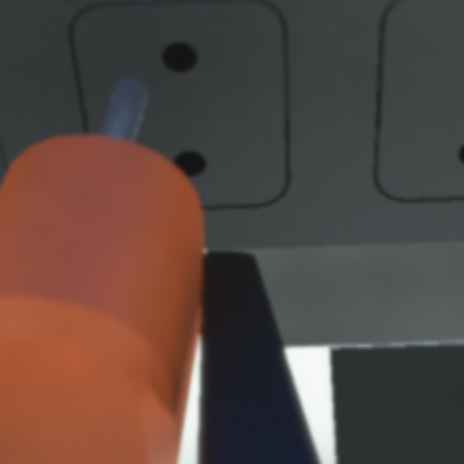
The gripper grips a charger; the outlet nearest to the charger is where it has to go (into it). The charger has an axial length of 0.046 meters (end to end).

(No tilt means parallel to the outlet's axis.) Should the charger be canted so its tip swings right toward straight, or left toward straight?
Left

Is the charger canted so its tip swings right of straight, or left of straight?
Right

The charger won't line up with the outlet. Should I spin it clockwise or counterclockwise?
Spin it 2.0° counterclockwise.

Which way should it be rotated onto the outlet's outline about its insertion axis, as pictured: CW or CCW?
CCW

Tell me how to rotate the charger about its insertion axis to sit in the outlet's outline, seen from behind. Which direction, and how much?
Counterclockwise, 2.0 degrees

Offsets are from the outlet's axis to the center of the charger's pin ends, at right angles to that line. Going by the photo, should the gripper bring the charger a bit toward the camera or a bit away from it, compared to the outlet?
A bit toward the camera, 1.3 mm.

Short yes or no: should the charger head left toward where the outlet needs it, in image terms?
No

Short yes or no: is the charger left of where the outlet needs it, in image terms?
Yes

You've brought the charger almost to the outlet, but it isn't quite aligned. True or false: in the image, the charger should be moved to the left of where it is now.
False

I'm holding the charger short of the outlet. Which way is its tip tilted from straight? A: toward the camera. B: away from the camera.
A
